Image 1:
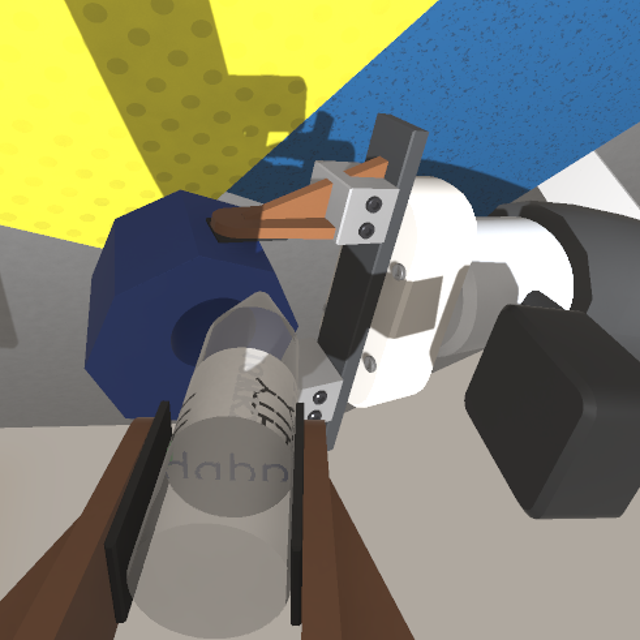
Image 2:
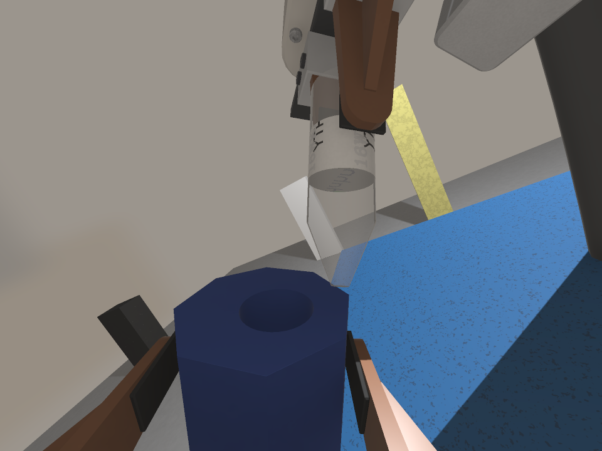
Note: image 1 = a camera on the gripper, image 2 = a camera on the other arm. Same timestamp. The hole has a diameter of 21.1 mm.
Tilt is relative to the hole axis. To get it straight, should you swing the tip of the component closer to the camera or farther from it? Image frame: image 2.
farther
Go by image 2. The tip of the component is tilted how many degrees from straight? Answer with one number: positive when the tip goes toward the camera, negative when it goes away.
+22°
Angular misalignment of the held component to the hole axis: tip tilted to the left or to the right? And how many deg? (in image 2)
left, 1 degree
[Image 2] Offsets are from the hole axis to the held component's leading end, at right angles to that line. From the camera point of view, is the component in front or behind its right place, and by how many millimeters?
In front, 6 mm
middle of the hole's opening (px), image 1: (214, 333)
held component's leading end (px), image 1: (260, 300)
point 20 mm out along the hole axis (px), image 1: (232, 398)
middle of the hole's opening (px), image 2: (276, 307)
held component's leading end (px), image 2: (340, 286)
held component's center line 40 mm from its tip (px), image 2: (341, 140)
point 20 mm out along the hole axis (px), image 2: (275, 240)
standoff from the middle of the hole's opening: 10 mm
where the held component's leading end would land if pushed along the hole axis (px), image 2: (338, 320)
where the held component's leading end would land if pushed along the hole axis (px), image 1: (250, 275)
